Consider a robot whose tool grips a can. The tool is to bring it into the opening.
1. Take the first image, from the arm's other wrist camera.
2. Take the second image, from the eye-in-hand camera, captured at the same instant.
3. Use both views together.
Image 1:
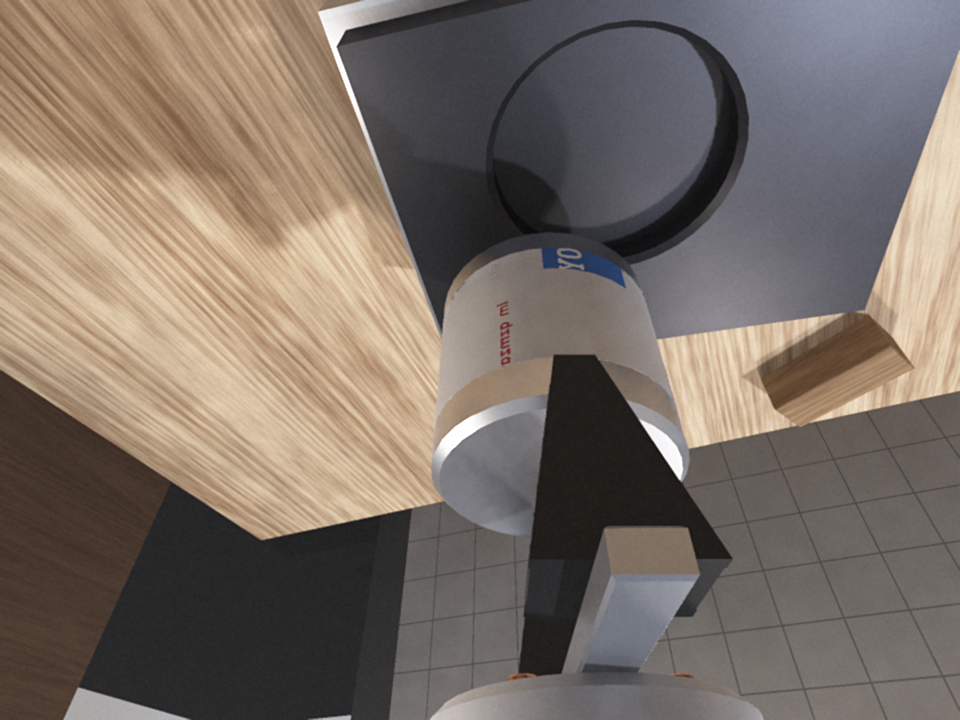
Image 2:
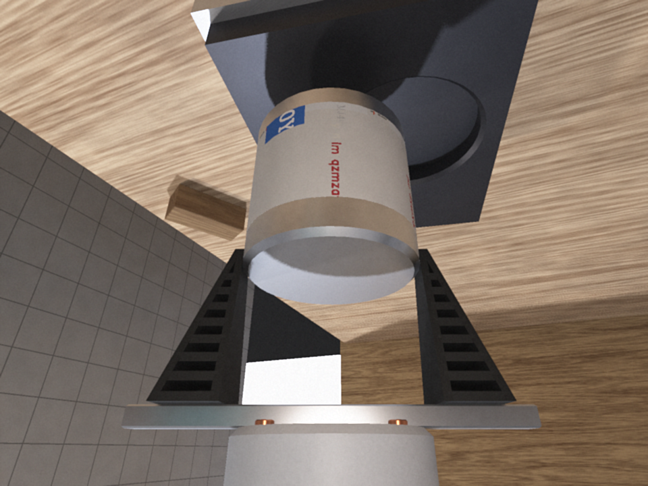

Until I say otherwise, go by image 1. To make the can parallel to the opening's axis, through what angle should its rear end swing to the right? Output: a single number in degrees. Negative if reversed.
0
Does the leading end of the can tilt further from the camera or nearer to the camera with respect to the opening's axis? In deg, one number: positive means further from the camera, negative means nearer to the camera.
0
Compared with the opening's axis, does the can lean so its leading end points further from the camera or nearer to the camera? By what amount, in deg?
0°
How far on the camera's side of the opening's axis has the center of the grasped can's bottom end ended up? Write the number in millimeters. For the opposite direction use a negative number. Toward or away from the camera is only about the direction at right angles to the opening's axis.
-30.7
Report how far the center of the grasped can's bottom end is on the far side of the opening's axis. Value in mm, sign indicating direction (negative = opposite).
30.7
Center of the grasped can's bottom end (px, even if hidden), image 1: x=542, y=312
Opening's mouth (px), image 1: x=613, y=165
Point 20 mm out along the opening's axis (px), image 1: x=625, y=202
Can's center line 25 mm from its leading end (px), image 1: x=548, y=373
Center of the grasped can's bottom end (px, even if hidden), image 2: x=331, y=144
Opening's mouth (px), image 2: x=407, y=140
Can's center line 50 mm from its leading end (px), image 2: x=331, y=252
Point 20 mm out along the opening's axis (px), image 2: x=411, y=173
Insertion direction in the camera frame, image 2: [0.00, -0.88, 0.48]
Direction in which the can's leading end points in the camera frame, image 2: [0.00, -0.88, 0.48]
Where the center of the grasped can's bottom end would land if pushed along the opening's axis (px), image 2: x=331, y=109
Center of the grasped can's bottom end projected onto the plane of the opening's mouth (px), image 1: x=538, y=270
